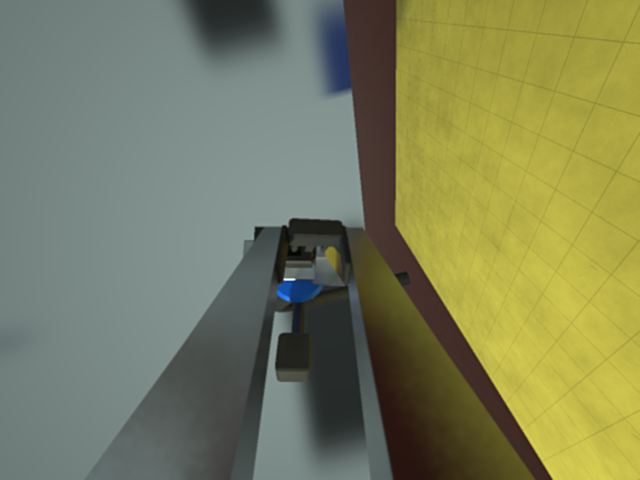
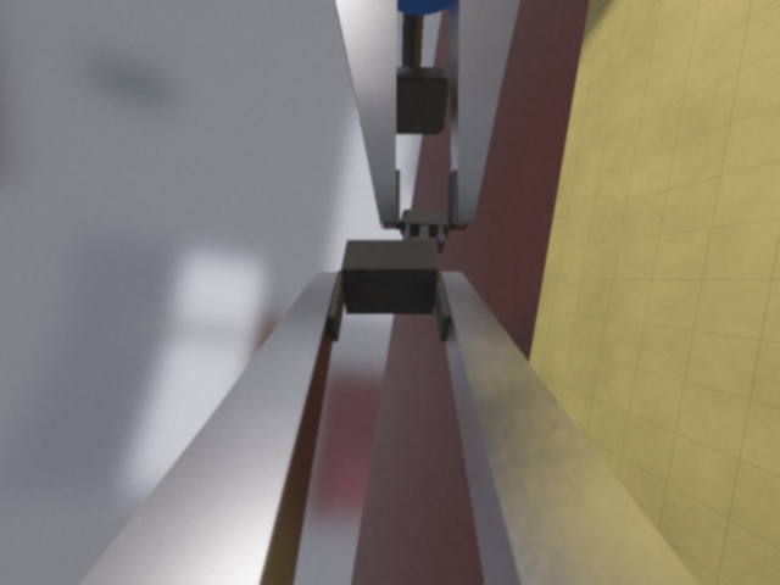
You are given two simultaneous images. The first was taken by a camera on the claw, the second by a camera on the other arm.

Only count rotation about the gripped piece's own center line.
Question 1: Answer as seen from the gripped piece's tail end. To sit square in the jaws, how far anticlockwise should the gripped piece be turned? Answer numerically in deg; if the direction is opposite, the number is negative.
0
